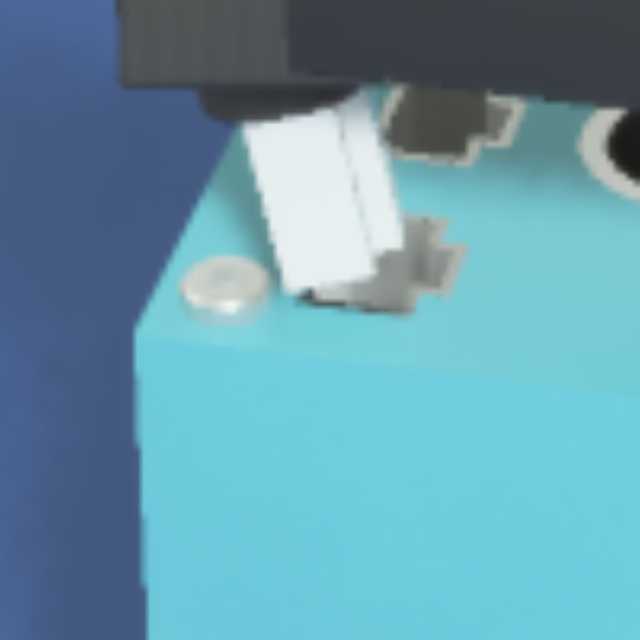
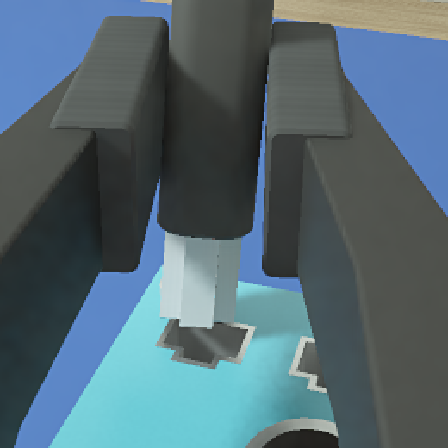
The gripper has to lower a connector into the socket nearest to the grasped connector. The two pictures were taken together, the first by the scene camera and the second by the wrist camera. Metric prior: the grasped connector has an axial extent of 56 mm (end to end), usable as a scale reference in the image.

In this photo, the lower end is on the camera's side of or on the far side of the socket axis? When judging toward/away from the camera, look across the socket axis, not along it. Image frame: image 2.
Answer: far side

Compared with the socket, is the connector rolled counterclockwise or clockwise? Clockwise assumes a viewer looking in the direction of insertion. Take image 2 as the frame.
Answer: counterclockwise

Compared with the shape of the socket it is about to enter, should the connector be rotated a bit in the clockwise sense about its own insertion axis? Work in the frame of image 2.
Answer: Yes

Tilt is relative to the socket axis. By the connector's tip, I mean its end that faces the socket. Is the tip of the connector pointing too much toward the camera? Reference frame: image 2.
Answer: Yes

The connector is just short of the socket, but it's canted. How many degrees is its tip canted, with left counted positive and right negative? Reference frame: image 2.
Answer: +4°

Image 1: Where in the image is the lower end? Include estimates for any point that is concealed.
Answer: (331, 247)

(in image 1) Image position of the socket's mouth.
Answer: (374, 260)

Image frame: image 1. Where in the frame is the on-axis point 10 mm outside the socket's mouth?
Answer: (373, 148)

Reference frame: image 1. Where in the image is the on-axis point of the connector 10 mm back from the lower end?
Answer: (302, 132)

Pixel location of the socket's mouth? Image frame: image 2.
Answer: (206, 336)

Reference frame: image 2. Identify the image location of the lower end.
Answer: (198, 311)

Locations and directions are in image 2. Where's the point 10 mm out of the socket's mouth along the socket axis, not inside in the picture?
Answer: (206, 284)

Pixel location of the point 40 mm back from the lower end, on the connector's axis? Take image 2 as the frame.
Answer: (218, 65)

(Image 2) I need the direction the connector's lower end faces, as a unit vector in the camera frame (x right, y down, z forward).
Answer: [-0.09, 0.97, 0.21]

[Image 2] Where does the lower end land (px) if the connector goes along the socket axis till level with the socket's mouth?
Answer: (198, 322)

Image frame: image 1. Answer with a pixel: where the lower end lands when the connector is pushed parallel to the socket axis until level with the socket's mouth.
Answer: (332, 272)

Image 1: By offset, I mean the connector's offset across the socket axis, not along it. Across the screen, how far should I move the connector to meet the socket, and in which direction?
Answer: 3.2 mm to the right

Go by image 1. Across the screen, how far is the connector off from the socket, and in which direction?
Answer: 3.2 mm to the left
